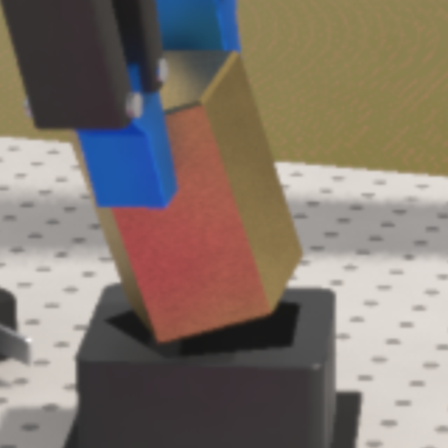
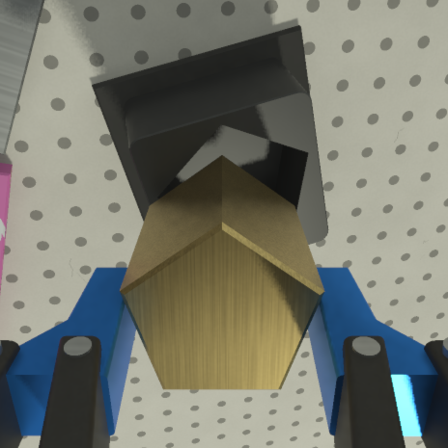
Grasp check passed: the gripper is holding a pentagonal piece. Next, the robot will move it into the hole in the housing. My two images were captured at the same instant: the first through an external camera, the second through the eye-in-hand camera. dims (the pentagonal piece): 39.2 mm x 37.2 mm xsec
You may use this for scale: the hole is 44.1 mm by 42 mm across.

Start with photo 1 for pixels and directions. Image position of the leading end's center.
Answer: (216, 295)
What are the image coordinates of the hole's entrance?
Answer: (210, 322)
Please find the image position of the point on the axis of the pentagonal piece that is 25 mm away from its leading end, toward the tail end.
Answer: (181, 190)
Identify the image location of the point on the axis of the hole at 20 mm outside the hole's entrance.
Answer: (208, 233)
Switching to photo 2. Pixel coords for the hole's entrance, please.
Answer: (238, 195)
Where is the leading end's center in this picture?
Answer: (222, 226)
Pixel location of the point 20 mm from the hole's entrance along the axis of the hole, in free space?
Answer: (255, 236)
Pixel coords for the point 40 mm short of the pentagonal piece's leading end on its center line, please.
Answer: (222, 299)
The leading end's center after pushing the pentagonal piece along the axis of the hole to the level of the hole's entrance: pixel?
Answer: (216, 209)
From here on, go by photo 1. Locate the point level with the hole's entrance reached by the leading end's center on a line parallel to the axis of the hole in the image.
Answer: (217, 334)
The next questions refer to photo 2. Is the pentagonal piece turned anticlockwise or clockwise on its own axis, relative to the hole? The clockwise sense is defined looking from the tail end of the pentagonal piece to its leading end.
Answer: Clockwise
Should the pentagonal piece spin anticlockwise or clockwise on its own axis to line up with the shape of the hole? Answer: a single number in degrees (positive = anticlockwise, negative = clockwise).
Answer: 14
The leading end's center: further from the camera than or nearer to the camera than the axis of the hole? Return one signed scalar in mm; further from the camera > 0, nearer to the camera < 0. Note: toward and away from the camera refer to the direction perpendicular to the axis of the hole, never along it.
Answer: 1.7
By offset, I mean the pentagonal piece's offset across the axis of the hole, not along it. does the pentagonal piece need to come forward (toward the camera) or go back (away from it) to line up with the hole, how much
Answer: forward, 1.7 mm
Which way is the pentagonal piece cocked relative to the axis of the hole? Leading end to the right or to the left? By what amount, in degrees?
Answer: Right, 6°
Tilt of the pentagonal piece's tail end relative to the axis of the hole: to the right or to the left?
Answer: Left
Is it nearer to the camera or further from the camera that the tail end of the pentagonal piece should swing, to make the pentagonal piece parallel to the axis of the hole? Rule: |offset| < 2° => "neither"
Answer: Further
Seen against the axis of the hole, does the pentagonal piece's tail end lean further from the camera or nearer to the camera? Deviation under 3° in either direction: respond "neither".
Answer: Nearer
